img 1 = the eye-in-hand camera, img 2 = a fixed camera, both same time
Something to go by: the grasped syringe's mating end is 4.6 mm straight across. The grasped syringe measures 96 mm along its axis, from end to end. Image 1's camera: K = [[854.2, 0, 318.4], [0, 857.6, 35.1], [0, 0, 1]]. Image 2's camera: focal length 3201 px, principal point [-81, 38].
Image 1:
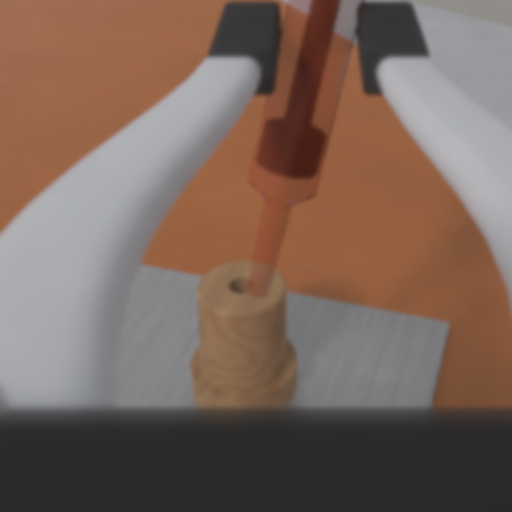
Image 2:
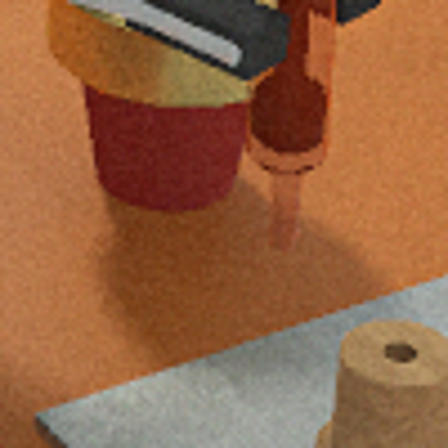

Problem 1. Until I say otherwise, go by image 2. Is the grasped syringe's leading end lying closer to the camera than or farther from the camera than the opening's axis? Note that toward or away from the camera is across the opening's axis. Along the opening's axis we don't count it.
Farther
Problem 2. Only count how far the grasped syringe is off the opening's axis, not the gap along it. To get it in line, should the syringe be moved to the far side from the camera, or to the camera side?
To the camera side, 6.4 mm.
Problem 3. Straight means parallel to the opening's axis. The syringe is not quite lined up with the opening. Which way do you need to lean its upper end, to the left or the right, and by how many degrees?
To the right, 2°
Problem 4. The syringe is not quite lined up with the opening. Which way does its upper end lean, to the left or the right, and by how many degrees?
To the left, 2°
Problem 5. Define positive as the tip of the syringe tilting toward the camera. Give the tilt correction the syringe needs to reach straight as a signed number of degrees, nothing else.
14
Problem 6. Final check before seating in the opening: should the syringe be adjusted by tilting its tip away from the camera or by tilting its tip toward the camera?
It should be adjusted by tilting its tip 14° toward the camera.
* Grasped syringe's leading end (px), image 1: [257, 292]
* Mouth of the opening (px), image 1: [241, 285]
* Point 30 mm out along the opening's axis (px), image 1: [236, 142]
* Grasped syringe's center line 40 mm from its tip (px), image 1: [311, 62]
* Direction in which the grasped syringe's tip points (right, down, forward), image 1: [-0.23, 0.95, 0.22]
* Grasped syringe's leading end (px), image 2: [283, 241]
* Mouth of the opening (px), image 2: [400, 352]
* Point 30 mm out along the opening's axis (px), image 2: [422, 172]
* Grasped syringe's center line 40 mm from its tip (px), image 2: [291, 38]
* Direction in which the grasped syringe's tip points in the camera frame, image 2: [0.05, 0.72, 0.69]
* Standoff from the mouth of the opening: 12.1 mm
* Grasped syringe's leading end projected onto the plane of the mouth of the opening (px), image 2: [276, 311]
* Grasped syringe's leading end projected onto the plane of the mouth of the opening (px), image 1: [258, 352]
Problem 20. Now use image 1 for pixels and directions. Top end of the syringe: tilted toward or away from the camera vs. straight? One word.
away
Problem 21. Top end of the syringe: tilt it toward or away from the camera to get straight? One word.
toward
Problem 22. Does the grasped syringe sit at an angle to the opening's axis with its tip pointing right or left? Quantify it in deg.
Left, 14°
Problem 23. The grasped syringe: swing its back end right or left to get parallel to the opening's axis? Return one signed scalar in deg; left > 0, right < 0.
14
